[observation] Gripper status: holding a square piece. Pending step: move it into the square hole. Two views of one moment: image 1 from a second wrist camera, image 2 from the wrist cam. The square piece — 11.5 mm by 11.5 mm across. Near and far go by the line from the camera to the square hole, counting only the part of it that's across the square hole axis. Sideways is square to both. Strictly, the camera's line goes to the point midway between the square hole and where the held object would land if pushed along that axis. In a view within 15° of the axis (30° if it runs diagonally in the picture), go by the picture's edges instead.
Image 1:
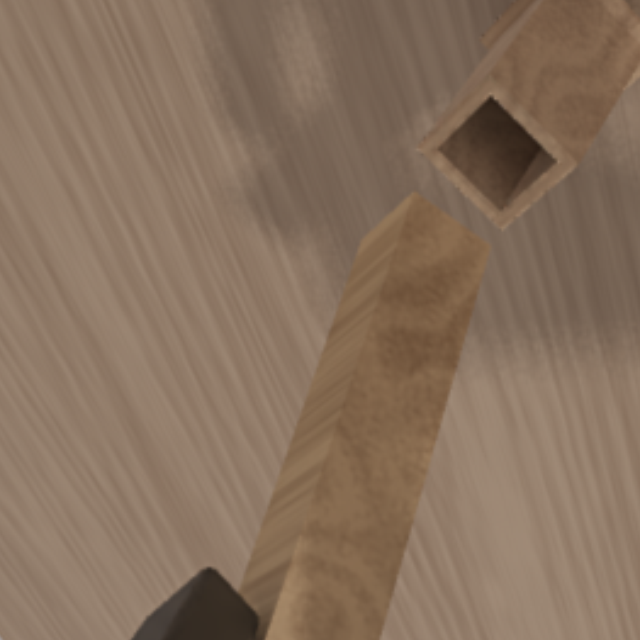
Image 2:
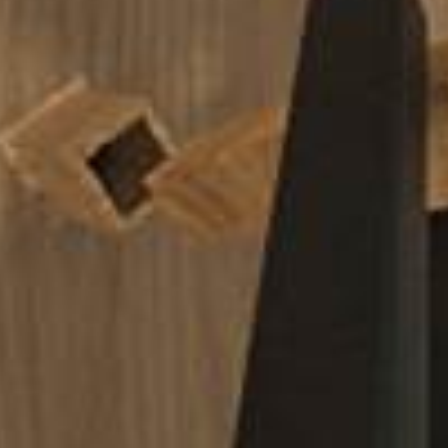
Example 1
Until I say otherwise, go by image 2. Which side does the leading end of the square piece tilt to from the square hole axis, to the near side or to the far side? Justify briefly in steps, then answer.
Leading end at [194, 188]
50 mm back along its center line: [353, 146]
If it were straight, that would be at [396, 242]
The difference has a component of 58.4 px to the near side
At about 7.61 px/mm, that's 58.4 / 7.61 = 7.7 mm
Its tail end leans asin(7.7 / 50) = 9° that way, so its leading end points to the far side
Answer: far side

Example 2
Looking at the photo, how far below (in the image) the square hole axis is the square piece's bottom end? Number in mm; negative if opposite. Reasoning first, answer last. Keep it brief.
Leading end at [194, 188], square hole at [134, 168]
Gap along the axis ≈ 19.9 mm
Pushed straight in, it lands at [139, 173]
Its miss has a component of 3.7 px toward the bottom of the picture
Scale that way ≈ 6.34 px/mm
Offset = 3.7 / 6.34 = 0.6 mm
Answer: +0.6

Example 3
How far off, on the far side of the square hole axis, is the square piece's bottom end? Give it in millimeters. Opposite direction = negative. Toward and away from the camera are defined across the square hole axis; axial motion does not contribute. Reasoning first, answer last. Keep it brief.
Image 2: leading end at [194, 188], square hole at [134, 168]
Image 1: leading end at [426, 238], square hole at [494, 157]
Let g be the gap along the axis, d the offset away from image 2's camera, and s the offset downward in image 2
s ≈ 0.6 mm
In image 2 it looks 9.1 mm out along the axis: 0.4 g + 0.91 d = 9.1
In image 1 it looks 12.1 mm out along the axis: 0.61 g + 0.39 d - 0.7 s = 12.1
Solving: g = 19.7 mm, d = 1.4 mm
Answer: +1.4

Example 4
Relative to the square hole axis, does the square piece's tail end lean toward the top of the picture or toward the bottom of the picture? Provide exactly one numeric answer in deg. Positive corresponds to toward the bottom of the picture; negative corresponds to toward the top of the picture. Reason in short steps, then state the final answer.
Leading end at [194, 188]
50 mm back along its center line: [353, 146]
If it were straight, that would be at [396, 242]
The difference has a component of 81.0 px toward the top of the picture
At about 9.32 px/mm, that's 81.0 / 9.32 = 8.7 mm
Its tail end leans asin(8.7 / 50) = 10° that way, so its leading end points toward the bottom of the picture
Answer: -10
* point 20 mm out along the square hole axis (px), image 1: [435, 244]
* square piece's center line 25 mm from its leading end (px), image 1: [375, 400]
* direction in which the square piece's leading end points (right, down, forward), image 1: [0.25, -0.84, 0.47]
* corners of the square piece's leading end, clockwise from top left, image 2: [148, 181], [200, 140], [239, 195], [189, 237]
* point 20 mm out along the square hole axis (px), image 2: [188, 182]
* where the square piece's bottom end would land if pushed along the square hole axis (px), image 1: [486, 151]

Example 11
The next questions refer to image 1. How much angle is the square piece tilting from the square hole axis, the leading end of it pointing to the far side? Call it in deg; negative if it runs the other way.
-4

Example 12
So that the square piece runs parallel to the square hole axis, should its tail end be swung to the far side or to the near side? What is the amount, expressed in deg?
near side, 4 degrees
